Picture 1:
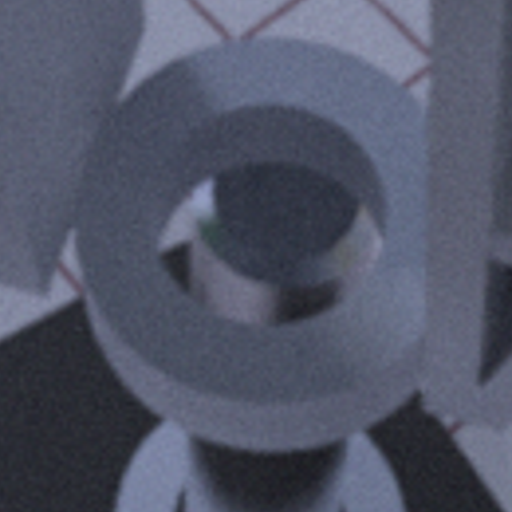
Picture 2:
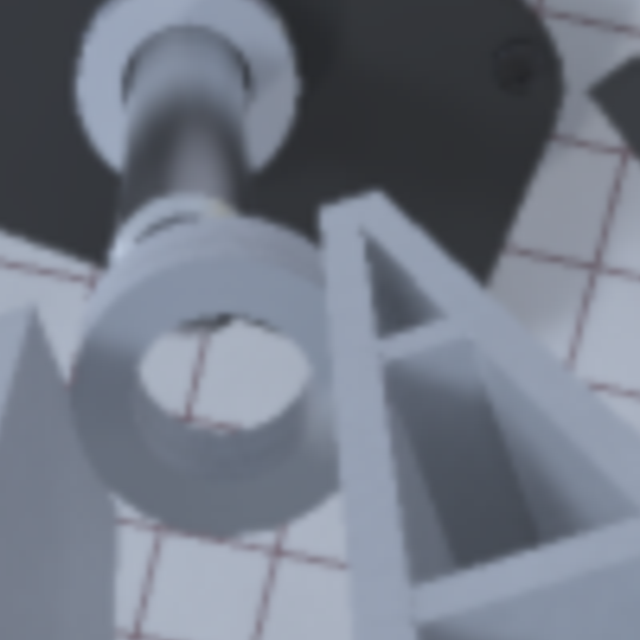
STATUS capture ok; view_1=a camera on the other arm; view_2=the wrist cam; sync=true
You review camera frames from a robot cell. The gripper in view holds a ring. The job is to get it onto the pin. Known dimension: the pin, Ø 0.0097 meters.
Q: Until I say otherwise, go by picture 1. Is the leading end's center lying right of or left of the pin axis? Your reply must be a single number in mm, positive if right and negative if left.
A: -0.5
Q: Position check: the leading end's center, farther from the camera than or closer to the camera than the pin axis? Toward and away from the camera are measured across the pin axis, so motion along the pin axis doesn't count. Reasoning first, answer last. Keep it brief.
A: Picture 1: leading end at (271, 266), pin at (286, 191)
Picture 2: leading end at (224, 351), pin at (186, 272)
Let g be the gap along the axis, d the offset away from picture 1's camera, and s the offset to the right in picture 1
s ≈ -0.5 mm
In picture 1 it looks -3.7 mm out along the axis: 0.48 g + 0.88 d = -3.7
In picture 2 it looks 5.0 mm out along the axis: 0.35 g - 0.79 d - 0.5 s = 5.0
Solving: g = 1.8 mm, d = -5.2 mm
Answer: closer
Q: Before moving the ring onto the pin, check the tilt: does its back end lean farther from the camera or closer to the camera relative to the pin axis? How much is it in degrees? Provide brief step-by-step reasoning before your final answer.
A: If it were straight, the ring would be seen about 27° from end-on
It's seen about 24° from end-on
Its back end leans 27 - 24 = 3° closer to the camera, so its leading end points farther from the camera
Answer: closer, 3°
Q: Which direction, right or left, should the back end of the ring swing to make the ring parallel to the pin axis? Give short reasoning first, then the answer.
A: Leading end at (271, 266)
10 mm back along its center line: (266, 177)
If it were straight, that would be at (279, 166)
The difference has a component of 11.8 px left
At about 21.59 px/mm, that's 11.8 / 21.59 = 0.5 mm
Its back end leans asin(0.5 / 10) = 3° that way, so its leading end points right
Answer: right
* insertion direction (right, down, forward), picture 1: [0.01, 0.66, 0.75]
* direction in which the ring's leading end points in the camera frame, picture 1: [0.07, 0.62, 0.78]
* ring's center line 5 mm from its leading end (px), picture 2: (224, 389)
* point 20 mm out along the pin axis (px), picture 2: (186, 401)
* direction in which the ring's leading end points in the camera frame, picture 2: [0.00, -0.24, 0.97]
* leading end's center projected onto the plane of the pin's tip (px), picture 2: (223, 340)
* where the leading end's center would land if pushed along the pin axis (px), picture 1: (270, 283)
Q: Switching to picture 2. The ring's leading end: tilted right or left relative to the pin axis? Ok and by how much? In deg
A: right, 1°
